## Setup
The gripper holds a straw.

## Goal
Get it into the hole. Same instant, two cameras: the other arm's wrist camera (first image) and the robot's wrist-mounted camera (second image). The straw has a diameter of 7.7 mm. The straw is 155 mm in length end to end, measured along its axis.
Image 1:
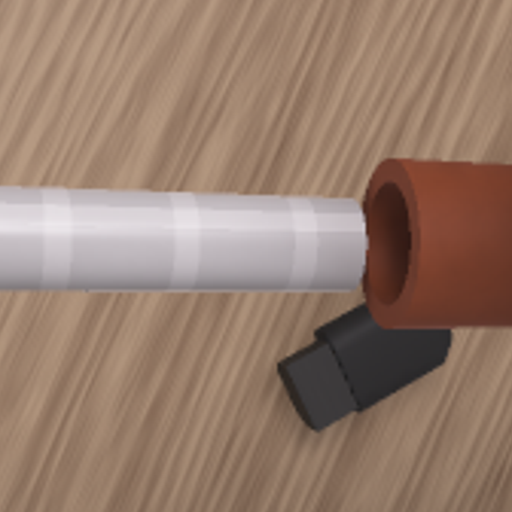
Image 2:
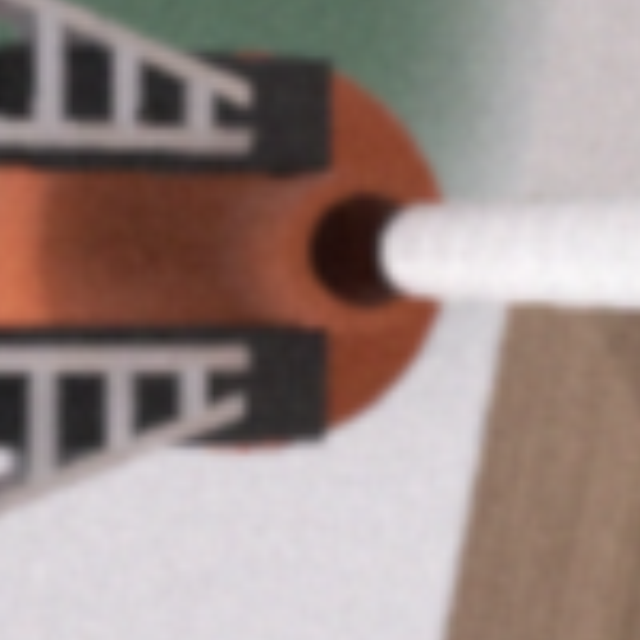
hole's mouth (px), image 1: (387, 243)
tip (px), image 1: (350, 245)
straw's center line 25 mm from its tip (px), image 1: (27, 239)
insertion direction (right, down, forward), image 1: [0.89, 0.01, 0.46]
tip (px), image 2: (429, 250)
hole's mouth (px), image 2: (367, 250)
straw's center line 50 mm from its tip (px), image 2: (610, 248)
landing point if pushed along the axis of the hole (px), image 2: (425, 250)
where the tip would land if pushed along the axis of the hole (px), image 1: (366, 245)

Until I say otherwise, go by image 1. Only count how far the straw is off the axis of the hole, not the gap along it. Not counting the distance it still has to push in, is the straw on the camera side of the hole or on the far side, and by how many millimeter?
On the far side, 5 mm.
